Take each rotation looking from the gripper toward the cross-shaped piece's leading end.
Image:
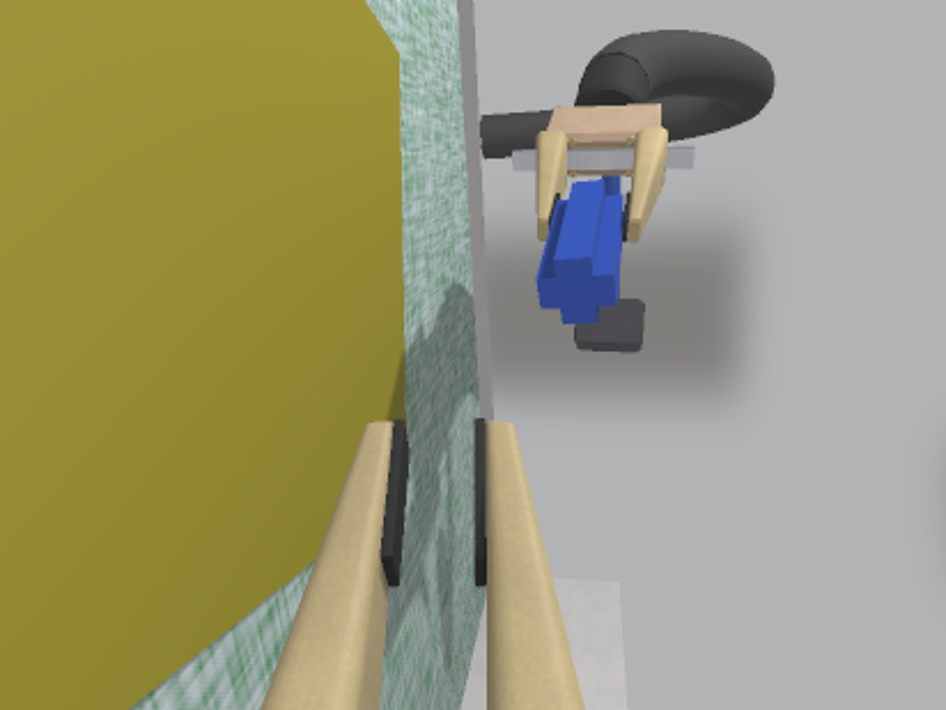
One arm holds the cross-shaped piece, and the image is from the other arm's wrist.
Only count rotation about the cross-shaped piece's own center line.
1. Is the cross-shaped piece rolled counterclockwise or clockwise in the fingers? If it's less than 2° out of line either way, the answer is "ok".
Clockwise
